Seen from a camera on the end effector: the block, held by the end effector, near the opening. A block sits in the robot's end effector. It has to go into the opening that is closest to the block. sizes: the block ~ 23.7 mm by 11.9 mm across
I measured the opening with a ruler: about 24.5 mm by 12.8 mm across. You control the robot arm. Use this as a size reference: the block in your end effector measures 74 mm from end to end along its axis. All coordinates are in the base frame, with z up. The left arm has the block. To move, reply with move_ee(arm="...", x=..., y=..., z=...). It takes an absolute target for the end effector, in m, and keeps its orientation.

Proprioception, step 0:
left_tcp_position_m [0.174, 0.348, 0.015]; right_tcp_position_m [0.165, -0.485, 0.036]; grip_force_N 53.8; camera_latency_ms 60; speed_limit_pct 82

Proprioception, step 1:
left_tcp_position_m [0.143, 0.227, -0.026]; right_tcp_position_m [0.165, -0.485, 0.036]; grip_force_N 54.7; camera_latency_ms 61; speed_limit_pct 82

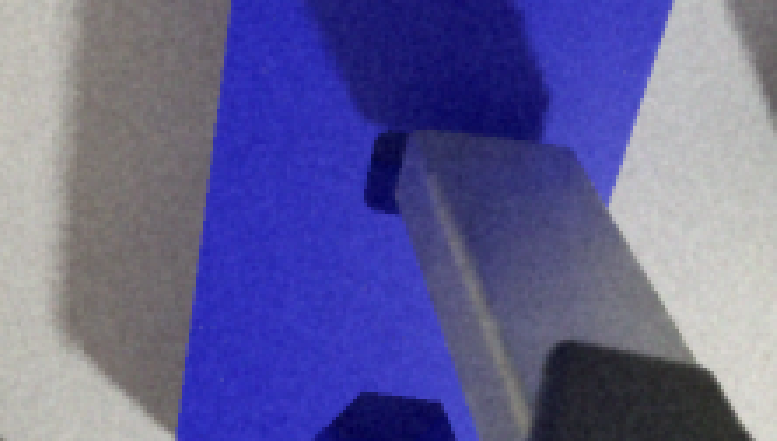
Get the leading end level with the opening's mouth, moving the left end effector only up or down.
move_ee(arm="left", x=0.143, y=0.227, z=-0.034)
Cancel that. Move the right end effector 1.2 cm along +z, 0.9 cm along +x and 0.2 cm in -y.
move_ee(arm="right", x=0.174, y=-0.487, z=0.048)
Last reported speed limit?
82%
